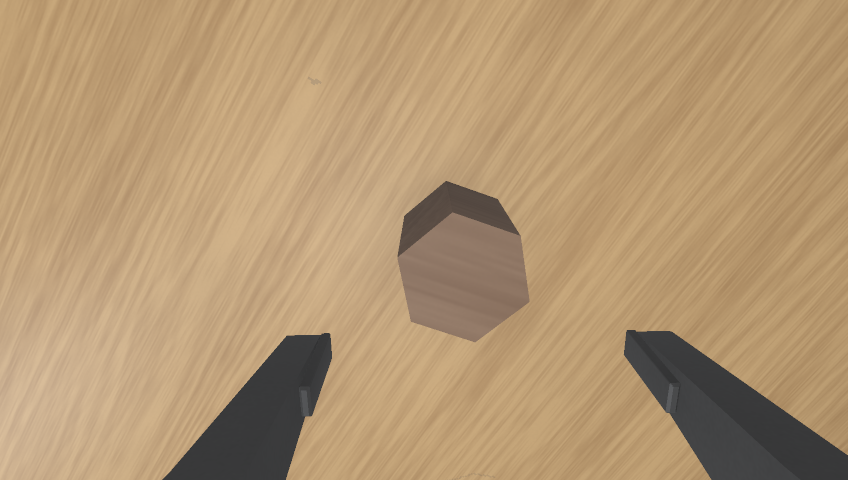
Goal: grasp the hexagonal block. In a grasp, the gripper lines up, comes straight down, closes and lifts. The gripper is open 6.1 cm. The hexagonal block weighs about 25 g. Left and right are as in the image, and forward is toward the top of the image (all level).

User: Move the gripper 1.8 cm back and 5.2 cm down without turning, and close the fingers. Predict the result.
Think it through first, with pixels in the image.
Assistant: Open fingertips: (365, 314) and (557, 312)
Their height above the table: 2.4 cm
Way in: clear.
The fingers overlap it by 2.0 cm from their tips.
They only catch its edge, so the first finger pushes it aside.
Answer: A finger catches its edge, and pushes it aside.

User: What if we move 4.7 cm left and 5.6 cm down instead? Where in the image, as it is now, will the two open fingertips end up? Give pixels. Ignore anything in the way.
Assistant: (213, 257) and (407, 255)

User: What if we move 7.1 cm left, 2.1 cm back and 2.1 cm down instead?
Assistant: (78, 376) and (311, 374)

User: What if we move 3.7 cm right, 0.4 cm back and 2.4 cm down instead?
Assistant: (493, 313) and (733, 310)

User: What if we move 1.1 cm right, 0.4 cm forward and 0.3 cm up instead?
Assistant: (381, 332) and (686, 329)
